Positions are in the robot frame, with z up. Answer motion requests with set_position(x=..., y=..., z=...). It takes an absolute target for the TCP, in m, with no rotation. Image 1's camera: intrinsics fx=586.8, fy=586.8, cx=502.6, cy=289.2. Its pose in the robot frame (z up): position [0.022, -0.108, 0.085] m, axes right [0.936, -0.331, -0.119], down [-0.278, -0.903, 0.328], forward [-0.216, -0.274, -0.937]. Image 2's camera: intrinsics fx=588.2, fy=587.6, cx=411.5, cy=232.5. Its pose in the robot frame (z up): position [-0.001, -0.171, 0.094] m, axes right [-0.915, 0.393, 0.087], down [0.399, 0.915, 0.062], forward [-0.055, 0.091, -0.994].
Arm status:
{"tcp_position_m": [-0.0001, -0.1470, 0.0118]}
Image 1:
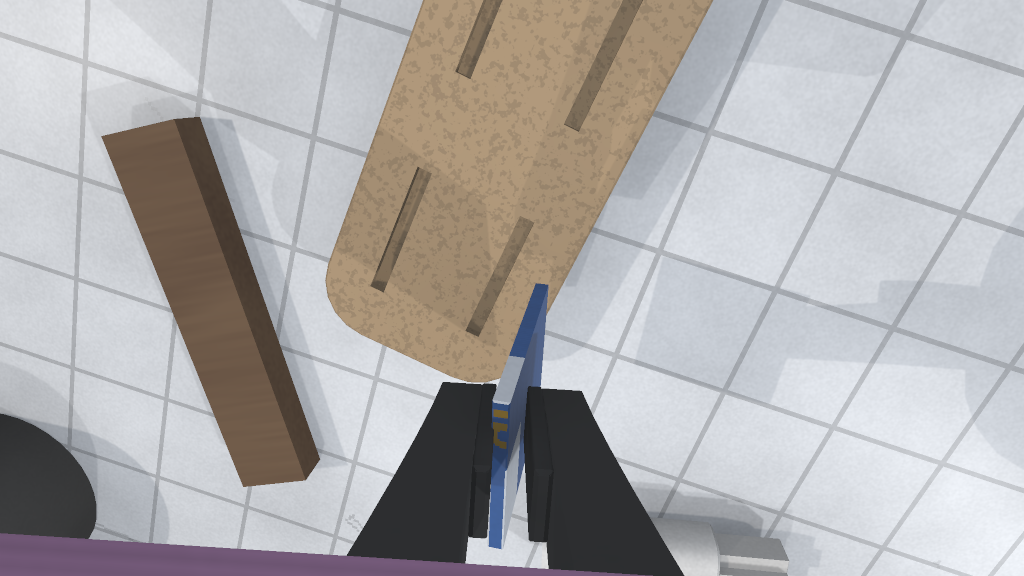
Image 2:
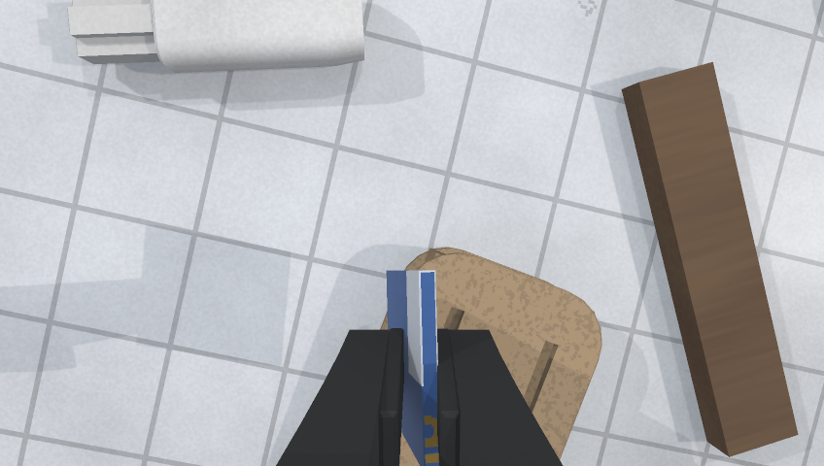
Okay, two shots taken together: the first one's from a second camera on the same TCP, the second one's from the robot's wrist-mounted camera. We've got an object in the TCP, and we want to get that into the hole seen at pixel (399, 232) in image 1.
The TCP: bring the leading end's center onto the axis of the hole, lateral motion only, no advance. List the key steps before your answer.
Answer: Now at [-0.0001, -0.1470, 0.0118]
Move by [-0.0188, 0.0246, 0.0000]
x: -0.0001 - 0.0188 = -0.0189
y: -0.1470 + 0.0246 = -0.1224
z: 0.0118 + 0.0000 = 0.0118
=> set_position(x=-0.0189, y=-0.1224, z=0.0118)
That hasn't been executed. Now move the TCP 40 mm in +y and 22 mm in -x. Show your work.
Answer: Now at [-0.0001, -0.1470, 0.0118]
Move by [-0.0220, 0.0400, 0.0000]
x: -0.0001 - 0.0220 = -0.0221
y: -0.1470 + 0.0400 = -0.1070
z: 0.0118 + 0.0000 = 0.0118
=> set_position(x=-0.0221, y=-0.1070, z=0.0118)
